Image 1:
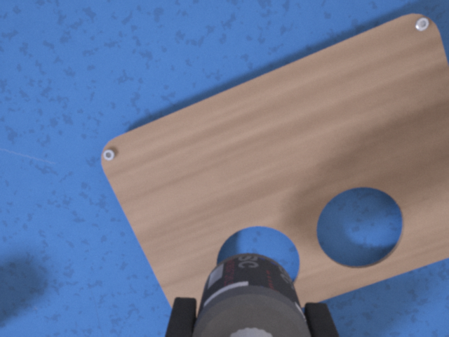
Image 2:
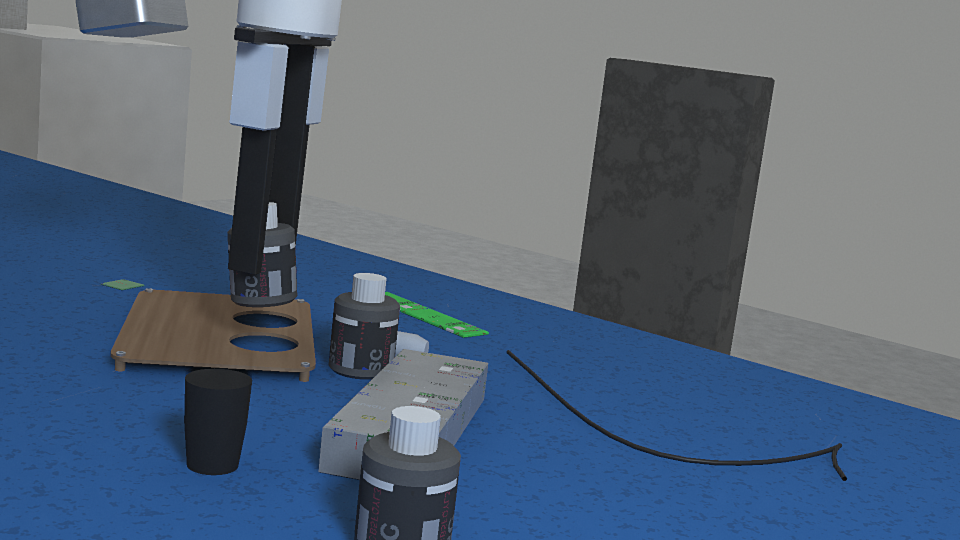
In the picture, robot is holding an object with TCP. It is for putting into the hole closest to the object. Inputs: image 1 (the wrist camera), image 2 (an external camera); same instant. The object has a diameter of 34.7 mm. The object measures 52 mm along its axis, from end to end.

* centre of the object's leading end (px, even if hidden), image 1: [248, 295]
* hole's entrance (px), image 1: [258, 265]
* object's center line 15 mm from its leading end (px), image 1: [249, 314]
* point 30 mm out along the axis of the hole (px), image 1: [262, 304]
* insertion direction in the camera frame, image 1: [0.03, -0.23, 0.97]
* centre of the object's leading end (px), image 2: [264, 300]
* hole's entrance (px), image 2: [264, 341]
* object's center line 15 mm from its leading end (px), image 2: [263, 273]
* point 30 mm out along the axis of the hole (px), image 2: [268, 287]
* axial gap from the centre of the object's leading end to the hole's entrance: 24 mm
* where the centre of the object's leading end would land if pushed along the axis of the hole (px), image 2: [261, 343]
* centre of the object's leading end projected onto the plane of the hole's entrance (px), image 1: [247, 265]
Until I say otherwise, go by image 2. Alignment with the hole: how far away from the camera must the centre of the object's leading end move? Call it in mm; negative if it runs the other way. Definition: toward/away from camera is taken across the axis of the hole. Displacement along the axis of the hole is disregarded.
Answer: 5
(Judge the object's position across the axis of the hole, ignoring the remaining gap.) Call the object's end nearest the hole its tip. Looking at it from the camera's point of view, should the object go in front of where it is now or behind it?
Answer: behind
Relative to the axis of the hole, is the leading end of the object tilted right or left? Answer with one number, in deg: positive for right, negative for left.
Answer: 7
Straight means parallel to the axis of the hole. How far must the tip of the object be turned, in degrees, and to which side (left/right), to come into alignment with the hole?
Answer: 7 degrees, left
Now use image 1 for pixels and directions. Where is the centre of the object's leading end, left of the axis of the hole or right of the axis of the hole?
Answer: left
